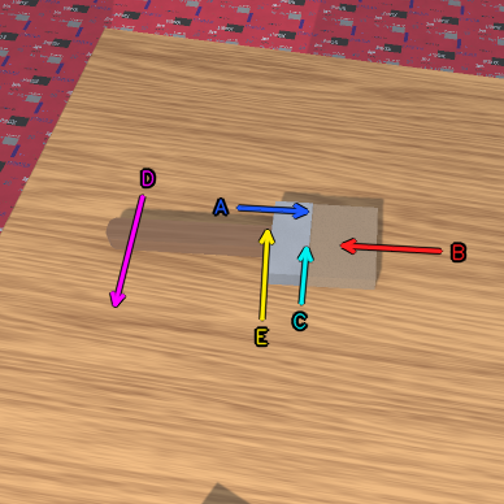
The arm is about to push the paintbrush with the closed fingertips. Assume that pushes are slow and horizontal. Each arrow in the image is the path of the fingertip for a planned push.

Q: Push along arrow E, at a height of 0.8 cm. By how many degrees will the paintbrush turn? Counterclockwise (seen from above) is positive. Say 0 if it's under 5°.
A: -17
